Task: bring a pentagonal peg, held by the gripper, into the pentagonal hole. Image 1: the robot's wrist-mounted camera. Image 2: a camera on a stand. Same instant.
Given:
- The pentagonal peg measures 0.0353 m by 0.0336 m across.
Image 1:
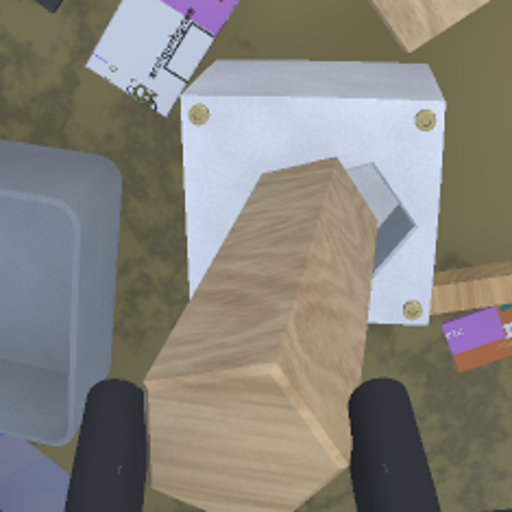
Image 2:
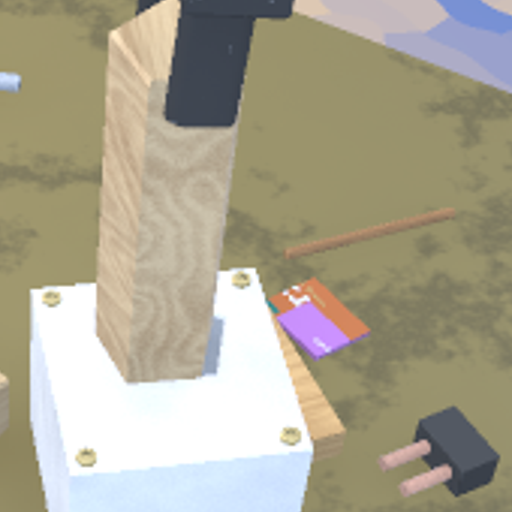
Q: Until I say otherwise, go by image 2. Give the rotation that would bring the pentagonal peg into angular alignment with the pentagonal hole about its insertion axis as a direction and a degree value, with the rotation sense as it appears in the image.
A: anticlockwise 2.2 deg
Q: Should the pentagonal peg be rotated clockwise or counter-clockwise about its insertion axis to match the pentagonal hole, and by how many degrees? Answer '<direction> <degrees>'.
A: counter-clockwise 2.2
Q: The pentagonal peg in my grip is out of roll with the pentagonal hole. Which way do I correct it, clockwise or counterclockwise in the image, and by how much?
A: Counterclockwise, by 2.2°.
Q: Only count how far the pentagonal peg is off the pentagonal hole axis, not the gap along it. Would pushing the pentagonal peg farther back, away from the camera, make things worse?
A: No
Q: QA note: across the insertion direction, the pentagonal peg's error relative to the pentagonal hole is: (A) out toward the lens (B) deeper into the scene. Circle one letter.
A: A
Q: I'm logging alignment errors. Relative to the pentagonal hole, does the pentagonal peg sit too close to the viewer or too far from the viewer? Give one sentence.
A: It sits too close to the viewer.
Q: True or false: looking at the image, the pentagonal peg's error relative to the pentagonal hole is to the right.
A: False
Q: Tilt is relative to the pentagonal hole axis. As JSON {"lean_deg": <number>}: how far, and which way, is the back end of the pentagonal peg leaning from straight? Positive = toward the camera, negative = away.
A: {"lean_deg": 2.9}
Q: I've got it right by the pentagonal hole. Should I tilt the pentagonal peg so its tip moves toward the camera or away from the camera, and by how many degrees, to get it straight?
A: Tip toward the camera, 2.9°
